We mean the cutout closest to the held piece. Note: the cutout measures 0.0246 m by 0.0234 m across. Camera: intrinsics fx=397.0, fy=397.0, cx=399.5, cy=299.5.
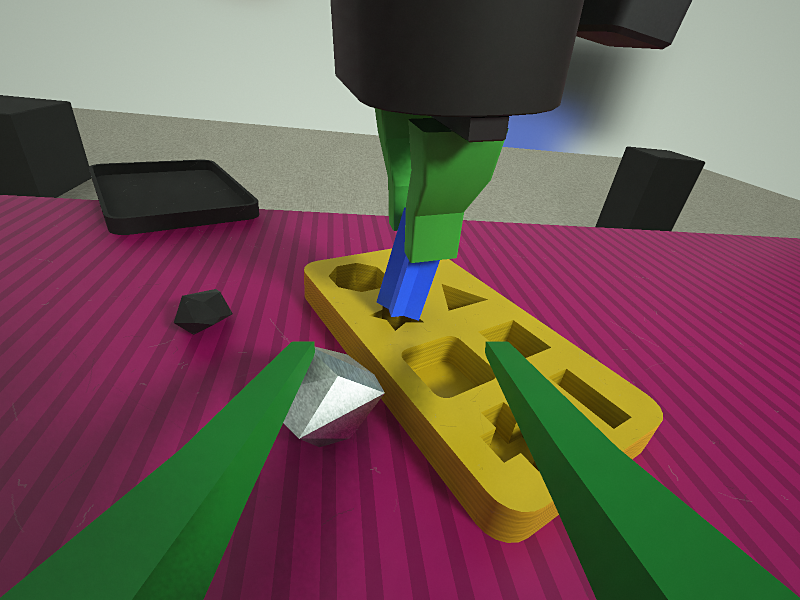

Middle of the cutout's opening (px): (397, 314)
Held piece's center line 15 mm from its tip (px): (409, 278)
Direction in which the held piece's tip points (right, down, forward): [-0.28, 0.87, 0.40]
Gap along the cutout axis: 2.5 mm
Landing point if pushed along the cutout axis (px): (399, 313)
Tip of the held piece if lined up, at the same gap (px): (397, 309)
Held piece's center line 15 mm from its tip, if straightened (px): (403, 279)
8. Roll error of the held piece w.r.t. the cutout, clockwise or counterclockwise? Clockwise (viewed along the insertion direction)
Clockwise
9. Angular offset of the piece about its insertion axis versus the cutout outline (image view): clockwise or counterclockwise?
clockwise
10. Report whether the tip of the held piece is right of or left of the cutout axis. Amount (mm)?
0.9 mm right
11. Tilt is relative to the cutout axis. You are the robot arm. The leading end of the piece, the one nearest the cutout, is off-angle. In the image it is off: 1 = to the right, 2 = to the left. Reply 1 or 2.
2
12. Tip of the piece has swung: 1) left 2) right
1
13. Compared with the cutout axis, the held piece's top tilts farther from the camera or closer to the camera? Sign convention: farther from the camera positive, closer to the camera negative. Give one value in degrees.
8
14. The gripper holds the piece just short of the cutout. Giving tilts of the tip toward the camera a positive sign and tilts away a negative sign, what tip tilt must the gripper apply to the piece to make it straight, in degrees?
-8°
